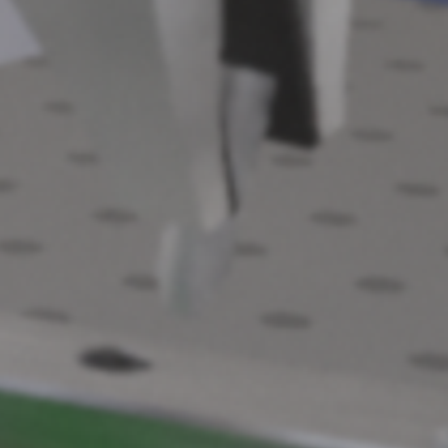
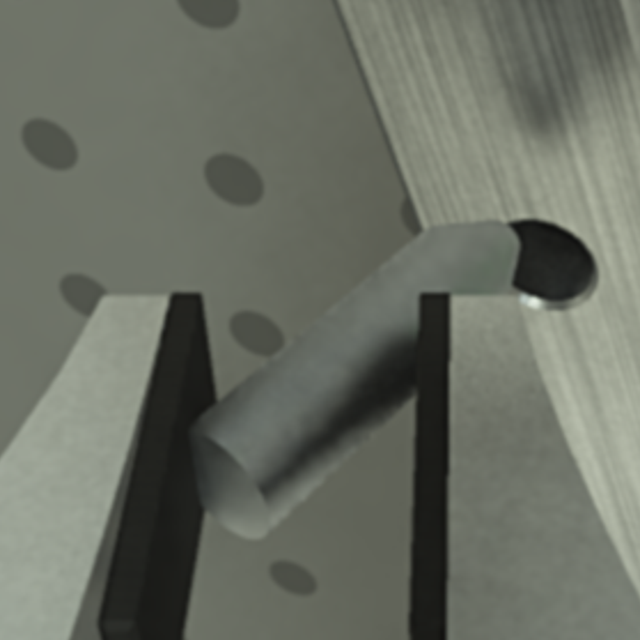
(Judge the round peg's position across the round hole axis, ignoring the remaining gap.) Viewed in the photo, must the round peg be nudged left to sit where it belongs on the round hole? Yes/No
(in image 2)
No
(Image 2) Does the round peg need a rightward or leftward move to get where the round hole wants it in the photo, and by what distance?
Rightward, 4.4 mm
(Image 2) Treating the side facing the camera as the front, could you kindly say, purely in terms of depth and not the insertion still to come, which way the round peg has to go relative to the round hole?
Toward the back
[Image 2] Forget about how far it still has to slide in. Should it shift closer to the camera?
No
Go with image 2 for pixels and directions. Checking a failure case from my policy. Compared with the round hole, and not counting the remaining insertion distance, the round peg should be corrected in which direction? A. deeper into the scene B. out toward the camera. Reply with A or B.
A
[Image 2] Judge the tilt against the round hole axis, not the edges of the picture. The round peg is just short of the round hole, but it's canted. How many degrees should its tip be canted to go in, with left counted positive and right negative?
+18°
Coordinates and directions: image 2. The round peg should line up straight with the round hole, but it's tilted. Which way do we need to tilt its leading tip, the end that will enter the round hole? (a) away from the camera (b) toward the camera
a
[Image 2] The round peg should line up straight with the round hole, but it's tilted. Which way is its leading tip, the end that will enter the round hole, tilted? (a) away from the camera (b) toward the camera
b
